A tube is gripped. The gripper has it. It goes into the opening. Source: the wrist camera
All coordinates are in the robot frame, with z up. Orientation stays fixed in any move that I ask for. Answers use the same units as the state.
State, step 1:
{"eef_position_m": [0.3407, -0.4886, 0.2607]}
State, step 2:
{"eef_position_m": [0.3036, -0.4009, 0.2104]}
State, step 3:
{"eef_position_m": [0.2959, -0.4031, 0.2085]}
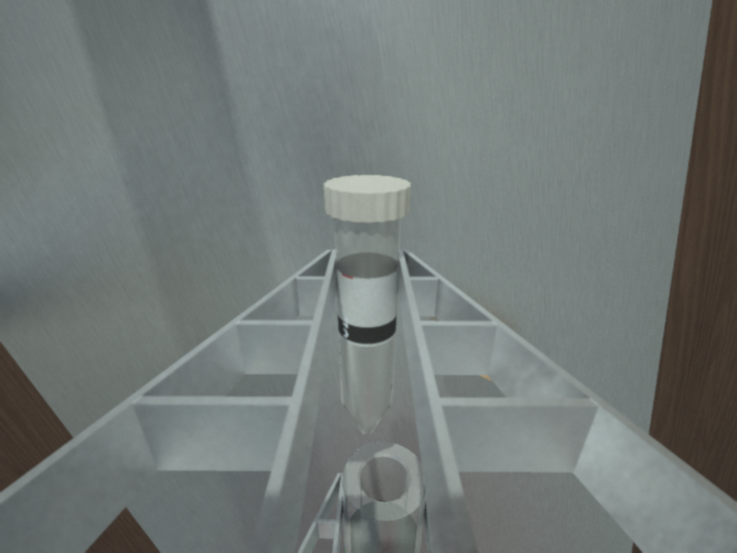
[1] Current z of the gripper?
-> 0.2085 m
